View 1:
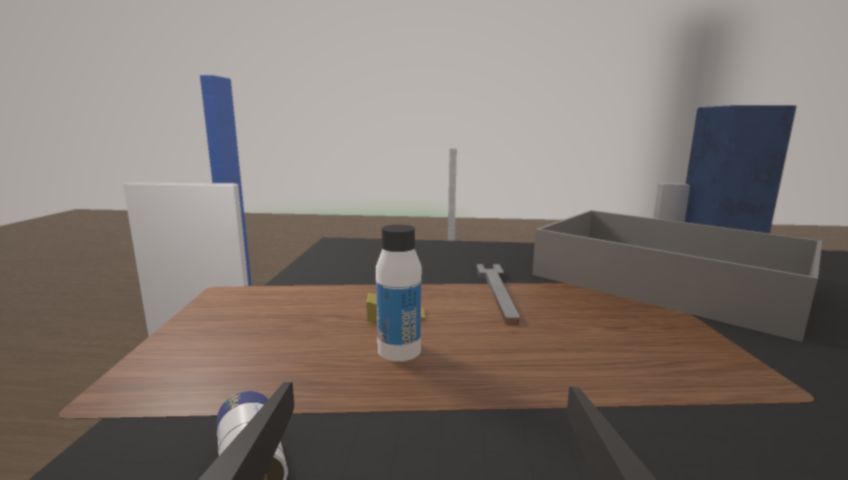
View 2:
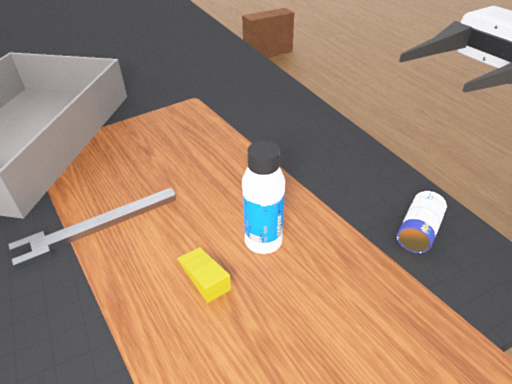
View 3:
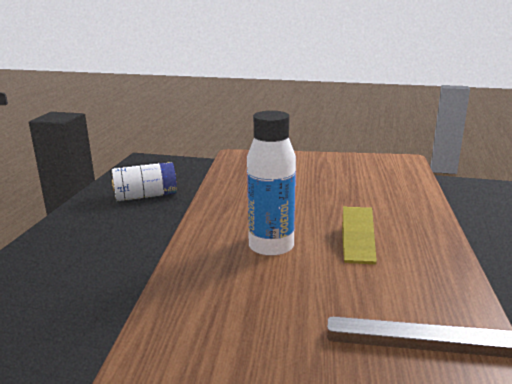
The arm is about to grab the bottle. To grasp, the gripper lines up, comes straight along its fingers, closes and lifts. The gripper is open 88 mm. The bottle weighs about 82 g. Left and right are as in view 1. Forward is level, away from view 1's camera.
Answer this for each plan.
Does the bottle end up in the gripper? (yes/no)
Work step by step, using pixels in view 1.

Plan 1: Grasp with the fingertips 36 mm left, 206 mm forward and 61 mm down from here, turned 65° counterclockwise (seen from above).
Open fingertips: [349, 331] and [407, 291]
Their height above the table: 53 mm
Way in: a finger hits the bottle at [420, 289].
Answer: no
